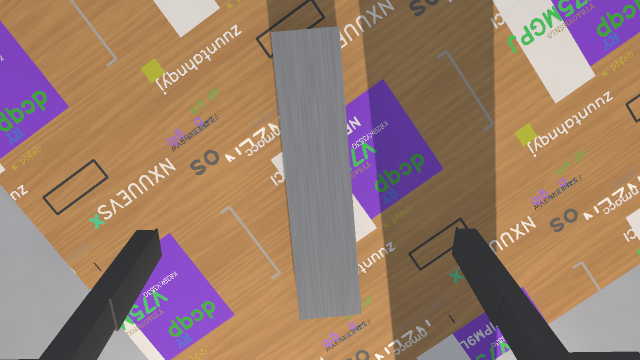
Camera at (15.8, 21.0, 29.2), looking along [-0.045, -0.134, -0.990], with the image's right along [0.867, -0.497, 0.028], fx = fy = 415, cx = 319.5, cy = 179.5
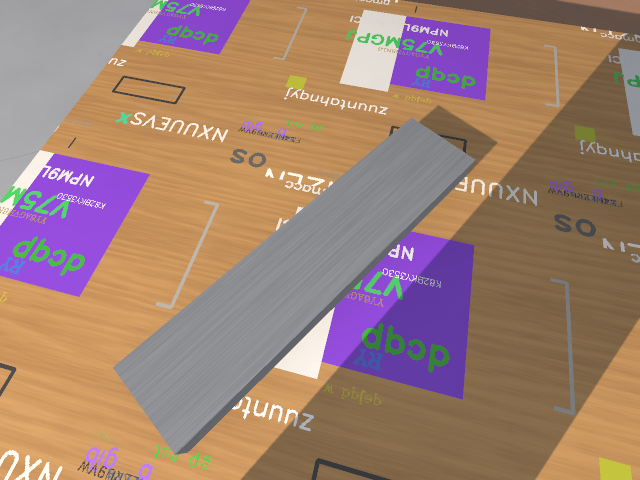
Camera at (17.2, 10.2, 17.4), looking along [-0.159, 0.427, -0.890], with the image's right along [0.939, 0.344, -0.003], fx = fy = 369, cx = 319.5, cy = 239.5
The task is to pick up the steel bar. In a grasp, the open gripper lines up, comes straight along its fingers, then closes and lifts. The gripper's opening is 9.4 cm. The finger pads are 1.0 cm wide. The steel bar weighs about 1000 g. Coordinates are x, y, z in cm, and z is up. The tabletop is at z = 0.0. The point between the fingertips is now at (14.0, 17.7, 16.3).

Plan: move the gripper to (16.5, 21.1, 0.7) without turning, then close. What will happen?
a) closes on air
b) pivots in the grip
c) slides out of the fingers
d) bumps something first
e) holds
b
